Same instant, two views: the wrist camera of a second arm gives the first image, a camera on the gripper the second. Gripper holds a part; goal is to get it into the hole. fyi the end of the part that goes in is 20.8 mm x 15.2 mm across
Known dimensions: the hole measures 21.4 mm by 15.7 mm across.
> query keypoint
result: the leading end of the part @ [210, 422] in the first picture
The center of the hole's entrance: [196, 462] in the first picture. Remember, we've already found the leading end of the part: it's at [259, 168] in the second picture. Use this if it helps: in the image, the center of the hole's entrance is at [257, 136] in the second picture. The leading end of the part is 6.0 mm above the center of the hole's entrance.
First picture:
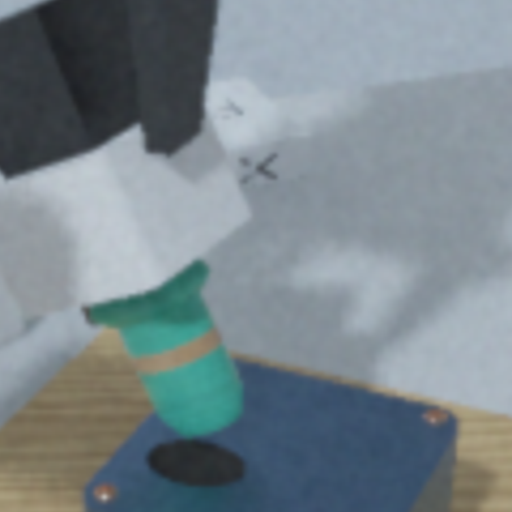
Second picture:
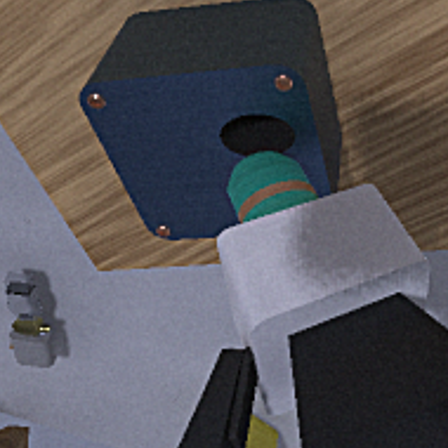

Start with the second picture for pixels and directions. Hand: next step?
Swing the part's rear end 25 degrees left and 9 degrees to the far side, pivoting on its leading end. Twist it 8 degrees counterclockwise, as seen from its rear end. Shift the part 2.4 mm left and 6.1 mm to the near side. Then slide it straight in.
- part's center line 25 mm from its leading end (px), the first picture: [158, 312]
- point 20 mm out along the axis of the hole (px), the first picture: [193, 379]
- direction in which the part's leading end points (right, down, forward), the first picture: [0.38, 0.83, 0.40]
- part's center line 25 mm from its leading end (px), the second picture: [289, 229]
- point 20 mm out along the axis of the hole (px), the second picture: [245, 187]
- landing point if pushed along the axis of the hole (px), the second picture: [262, 154]
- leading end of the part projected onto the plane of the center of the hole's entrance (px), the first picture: [210, 446]
